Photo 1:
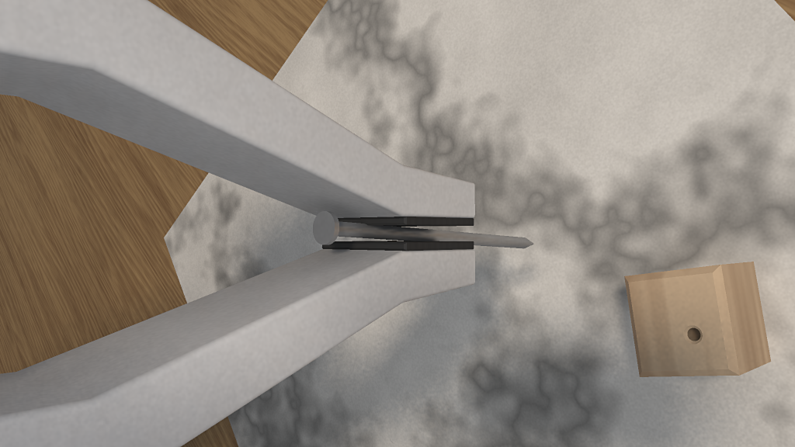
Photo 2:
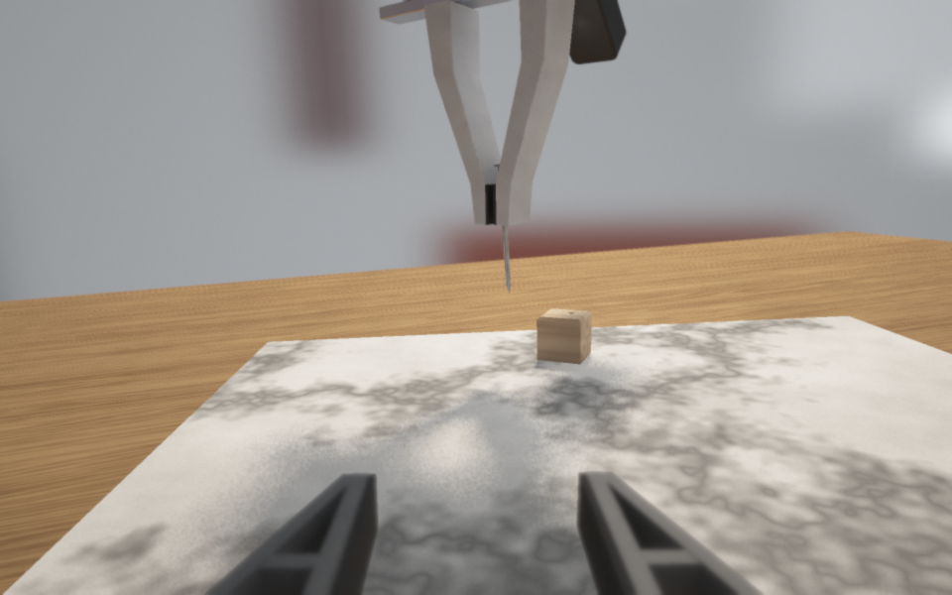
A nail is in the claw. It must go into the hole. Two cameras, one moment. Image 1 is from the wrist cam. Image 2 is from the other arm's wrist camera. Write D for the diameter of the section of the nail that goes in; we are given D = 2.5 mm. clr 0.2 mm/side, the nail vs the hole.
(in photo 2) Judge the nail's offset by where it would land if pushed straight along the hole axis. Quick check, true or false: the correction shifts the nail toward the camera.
False
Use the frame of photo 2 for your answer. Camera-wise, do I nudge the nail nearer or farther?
farther
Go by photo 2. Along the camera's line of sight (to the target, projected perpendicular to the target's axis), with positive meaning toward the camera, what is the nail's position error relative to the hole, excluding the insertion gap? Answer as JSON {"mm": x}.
{"mm": 17.8}
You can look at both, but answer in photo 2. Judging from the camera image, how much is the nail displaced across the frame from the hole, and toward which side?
31.3 mm toward the left
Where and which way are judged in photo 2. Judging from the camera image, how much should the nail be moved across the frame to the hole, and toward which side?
31.3 mm toward the right
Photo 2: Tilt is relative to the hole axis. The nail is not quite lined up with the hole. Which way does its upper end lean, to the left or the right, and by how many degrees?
To the left, 2.6°
